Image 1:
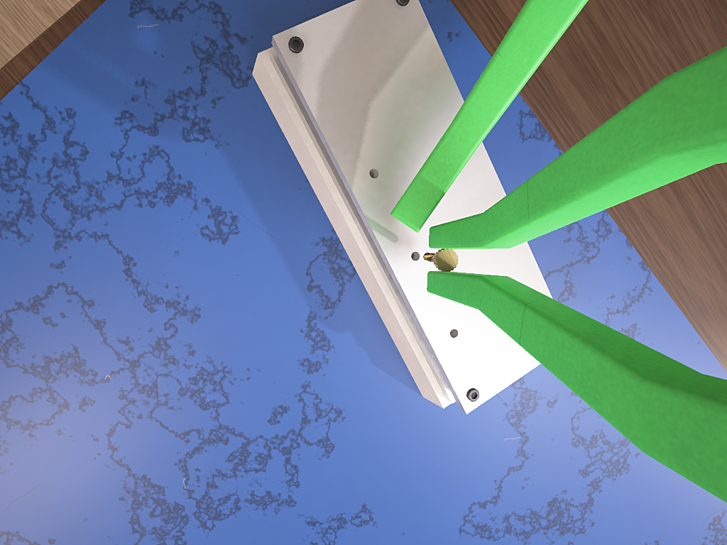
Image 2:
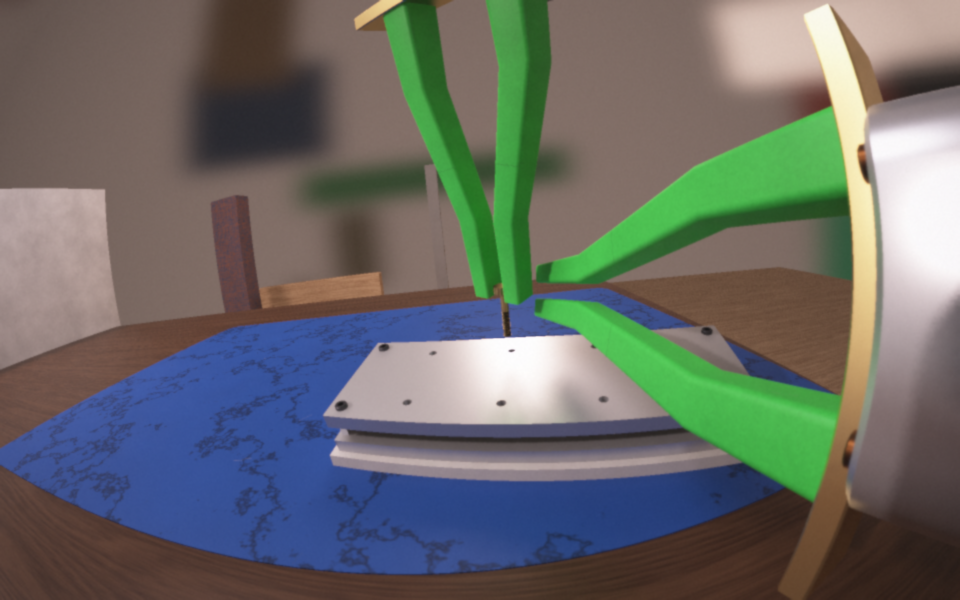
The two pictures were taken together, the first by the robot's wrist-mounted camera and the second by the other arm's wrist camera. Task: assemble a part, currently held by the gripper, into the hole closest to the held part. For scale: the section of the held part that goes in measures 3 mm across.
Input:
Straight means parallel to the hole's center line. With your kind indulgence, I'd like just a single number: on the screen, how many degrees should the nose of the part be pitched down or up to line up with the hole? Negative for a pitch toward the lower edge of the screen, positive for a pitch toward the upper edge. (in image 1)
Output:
-2.1°
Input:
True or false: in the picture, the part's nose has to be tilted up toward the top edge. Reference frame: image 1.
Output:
False
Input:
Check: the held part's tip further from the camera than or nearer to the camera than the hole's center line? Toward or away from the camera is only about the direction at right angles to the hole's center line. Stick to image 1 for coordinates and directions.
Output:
Further
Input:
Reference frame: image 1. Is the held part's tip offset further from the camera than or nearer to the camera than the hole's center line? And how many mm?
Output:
Further, 1.3 mm
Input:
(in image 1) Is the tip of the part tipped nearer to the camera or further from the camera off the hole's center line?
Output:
Further
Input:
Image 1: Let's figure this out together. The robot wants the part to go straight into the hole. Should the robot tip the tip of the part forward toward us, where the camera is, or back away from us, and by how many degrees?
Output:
Forward toward us, 5.2 degrees.
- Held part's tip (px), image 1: [427, 256]
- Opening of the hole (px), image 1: [415, 256]
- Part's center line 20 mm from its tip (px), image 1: [447, 260]
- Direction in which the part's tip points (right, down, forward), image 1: [-0.17, -0.09, 0.98]
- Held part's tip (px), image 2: [507, 335]
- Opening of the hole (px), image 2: [511, 350]
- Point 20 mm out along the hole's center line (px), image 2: [505, 304]
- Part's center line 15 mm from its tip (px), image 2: [504, 298]
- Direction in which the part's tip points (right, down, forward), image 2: [0.11, 0.95, 0.30]
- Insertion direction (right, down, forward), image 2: [0.14, 0.91, 0.39]
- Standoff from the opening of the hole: 7.4 mm
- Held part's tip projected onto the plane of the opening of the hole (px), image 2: [509, 352]
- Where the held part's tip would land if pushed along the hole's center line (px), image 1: [419, 256]
